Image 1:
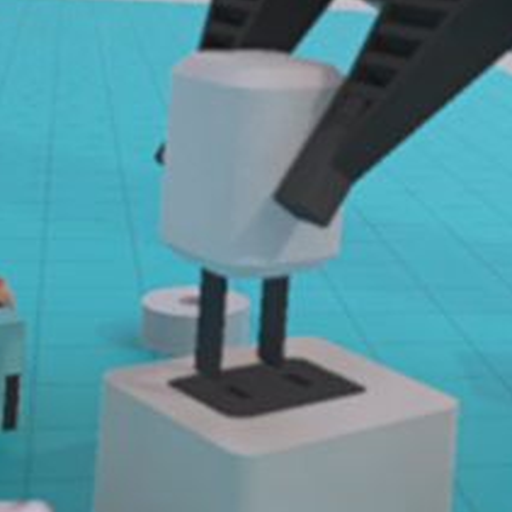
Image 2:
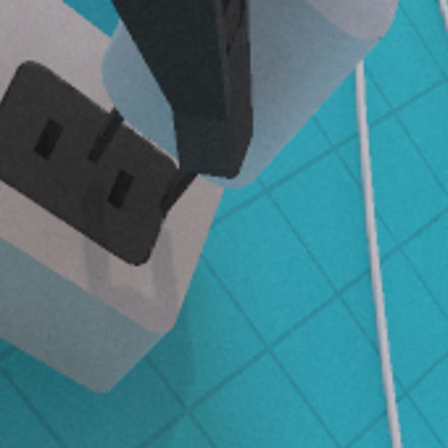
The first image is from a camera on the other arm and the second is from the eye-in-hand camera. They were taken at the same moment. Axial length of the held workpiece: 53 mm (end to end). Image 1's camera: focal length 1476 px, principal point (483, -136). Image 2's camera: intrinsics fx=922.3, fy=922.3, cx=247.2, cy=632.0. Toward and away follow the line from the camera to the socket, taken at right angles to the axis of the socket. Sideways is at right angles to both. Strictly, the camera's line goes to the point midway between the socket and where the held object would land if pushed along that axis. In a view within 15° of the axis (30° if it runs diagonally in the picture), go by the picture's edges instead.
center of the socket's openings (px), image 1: (267, 385)
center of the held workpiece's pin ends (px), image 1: (238, 369)
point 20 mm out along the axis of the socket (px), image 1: (276, 270)
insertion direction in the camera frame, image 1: [-0.07, 1.00, -0.03]
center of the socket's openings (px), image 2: (85, 164)
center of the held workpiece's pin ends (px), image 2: (132, 173)
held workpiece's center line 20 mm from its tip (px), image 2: (193, 87)
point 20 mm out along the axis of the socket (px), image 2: (140, 77)
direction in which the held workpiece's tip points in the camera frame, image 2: [-0.52, 0.18, 0.83]
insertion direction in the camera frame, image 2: [-0.53, 0.18, 0.83]
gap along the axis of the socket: 3.9 mm
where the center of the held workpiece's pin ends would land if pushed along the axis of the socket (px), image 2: (122, 188)
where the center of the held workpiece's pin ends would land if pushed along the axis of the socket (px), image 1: (237, 392)
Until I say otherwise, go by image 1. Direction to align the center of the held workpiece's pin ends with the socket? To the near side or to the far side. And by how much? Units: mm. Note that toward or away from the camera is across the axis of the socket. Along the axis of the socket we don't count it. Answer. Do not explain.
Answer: 4.1 mm to the far side
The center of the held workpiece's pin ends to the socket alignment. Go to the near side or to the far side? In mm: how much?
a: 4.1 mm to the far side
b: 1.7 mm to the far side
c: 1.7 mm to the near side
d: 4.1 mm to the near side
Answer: a
